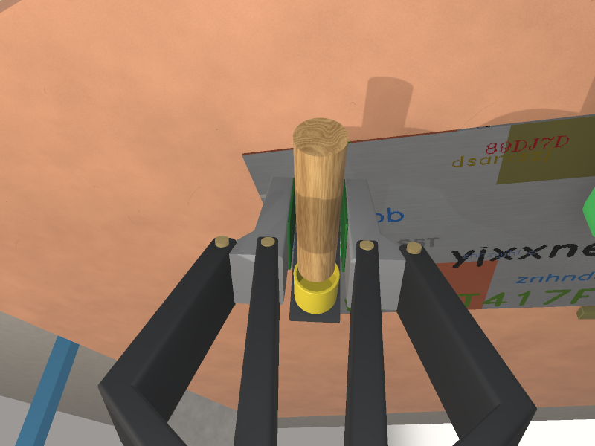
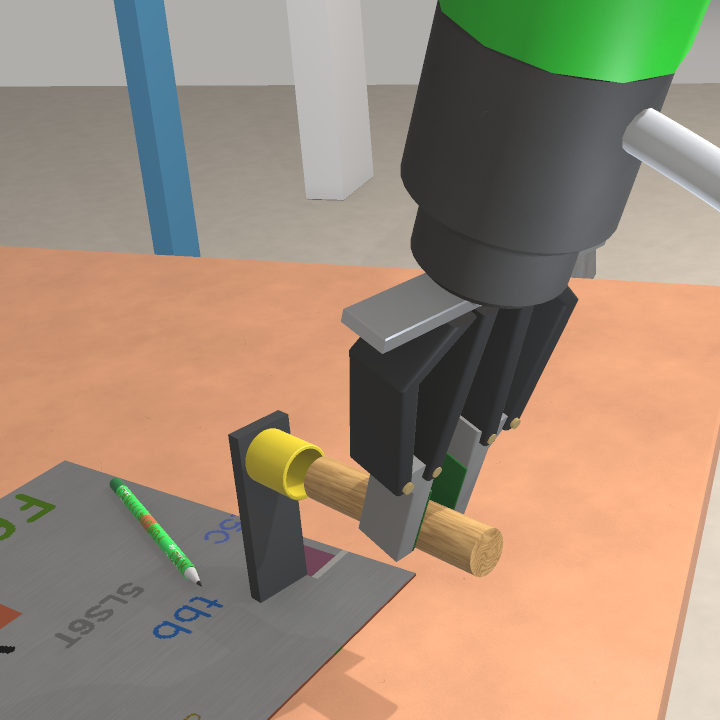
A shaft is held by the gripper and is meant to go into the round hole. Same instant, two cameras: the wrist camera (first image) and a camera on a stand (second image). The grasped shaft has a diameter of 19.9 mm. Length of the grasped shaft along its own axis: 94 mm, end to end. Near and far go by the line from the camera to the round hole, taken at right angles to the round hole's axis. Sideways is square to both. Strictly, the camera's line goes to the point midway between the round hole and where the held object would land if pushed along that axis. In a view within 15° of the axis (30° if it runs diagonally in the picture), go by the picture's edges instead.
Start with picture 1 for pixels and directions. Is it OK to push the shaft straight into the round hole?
Yes. It's lined up and straight, so push it straight in.
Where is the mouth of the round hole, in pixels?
(316, 273)
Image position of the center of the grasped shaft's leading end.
(316, 265)
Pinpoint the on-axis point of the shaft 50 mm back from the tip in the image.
(318, 209)
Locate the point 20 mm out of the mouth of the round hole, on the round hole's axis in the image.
(317, 254)
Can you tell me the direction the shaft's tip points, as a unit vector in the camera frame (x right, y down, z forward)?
[0.02, 0.58, 0.82]
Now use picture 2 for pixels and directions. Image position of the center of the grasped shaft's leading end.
(320, 477)
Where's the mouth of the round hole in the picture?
(305, 472)
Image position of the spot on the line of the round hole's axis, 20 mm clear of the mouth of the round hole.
(336, 487)
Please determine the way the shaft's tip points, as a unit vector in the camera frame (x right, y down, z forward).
[-0.70, -0.24, 0.67]
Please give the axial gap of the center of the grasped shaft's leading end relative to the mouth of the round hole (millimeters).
9.9 mm
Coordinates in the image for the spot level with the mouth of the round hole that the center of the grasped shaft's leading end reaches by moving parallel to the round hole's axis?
(305, 471)
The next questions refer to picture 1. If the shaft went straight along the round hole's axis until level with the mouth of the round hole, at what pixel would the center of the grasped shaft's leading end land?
(315, 274)
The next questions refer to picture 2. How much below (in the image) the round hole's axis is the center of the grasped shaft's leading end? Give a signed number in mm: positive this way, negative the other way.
-0.9
